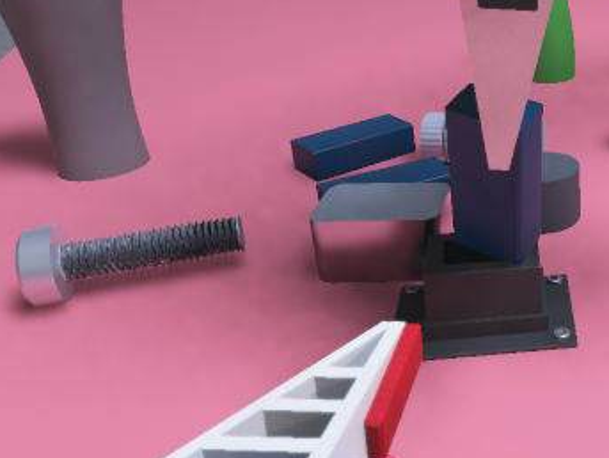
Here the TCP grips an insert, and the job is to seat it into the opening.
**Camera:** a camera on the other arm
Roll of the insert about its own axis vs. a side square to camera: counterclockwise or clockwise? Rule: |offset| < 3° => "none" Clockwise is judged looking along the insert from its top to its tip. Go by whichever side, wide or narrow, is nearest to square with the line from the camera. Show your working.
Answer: Across its tip, its midline runs from (464, 227) to (531, 250)
Square to the camera, that would run from (459, 240) to (535, 237)
So it's rolled about 29° clockwise
Answer: clockwise
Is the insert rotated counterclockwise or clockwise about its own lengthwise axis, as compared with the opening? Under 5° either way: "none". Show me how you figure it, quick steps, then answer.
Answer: Across its tip, its midline runs from (464, 227) to (531, 250)
Matched to the opening, that would run from (459, 240) to (535, 237)
So it's rolled about 29° clockwise
Answer: clockwise
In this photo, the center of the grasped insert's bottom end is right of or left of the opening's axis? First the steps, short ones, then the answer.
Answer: Tip at (497, 238), opening at (482, 249)
Gap along the axis ≈ 4.3 mm
Pushed straight in, it lands at (498, 249)
Its miss has a component of 15.5 px right
Scale that way ≈ 2.74 px/mm
Offset = 15.5 / 2.74 = 5.7 mm
Answer: right
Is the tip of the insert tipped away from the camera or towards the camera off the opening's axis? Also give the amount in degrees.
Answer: away, 17°
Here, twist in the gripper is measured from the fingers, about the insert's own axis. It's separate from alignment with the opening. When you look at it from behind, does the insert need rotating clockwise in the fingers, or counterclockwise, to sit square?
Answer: counterclockwise
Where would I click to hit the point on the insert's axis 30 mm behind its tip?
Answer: (496, 176)
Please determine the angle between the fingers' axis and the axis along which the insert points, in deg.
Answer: 17°
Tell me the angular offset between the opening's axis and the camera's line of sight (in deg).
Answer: 61°
